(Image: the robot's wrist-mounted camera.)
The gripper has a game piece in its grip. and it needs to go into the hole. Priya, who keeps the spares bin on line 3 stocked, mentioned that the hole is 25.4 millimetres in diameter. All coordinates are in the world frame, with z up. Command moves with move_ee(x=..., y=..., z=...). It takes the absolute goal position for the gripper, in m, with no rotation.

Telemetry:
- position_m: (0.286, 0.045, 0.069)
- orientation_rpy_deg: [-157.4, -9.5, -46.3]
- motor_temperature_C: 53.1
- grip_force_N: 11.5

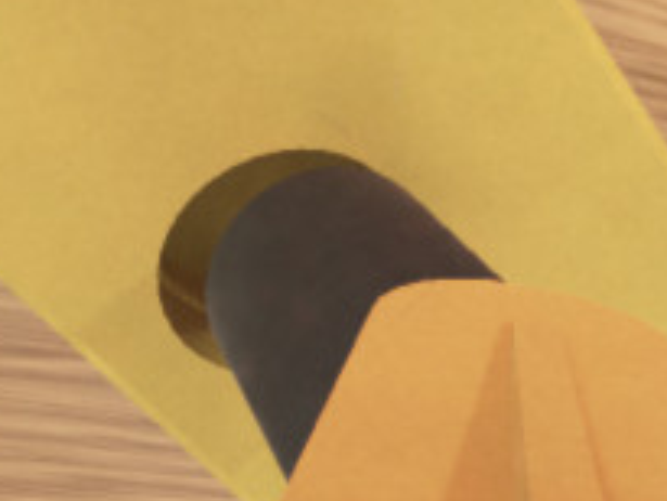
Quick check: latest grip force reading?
11.5 N
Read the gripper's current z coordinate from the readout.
0.069
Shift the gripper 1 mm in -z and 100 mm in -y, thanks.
move_ee(x=0.286, y=-0.055, z=0.068)
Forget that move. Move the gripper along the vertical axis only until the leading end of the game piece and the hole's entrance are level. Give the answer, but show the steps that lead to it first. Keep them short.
Now at (0.286, 0.045, 0.069)
Move by (0.000, 0.000, -0.003)
x: 0.286 + 0.000 = 0.286
y: 0.045 + 0.000 = 0.045
z: 0.069 - 0.003 = 0.066
Answer: move_ee(x=0.286, y=0.045, z=0.066)
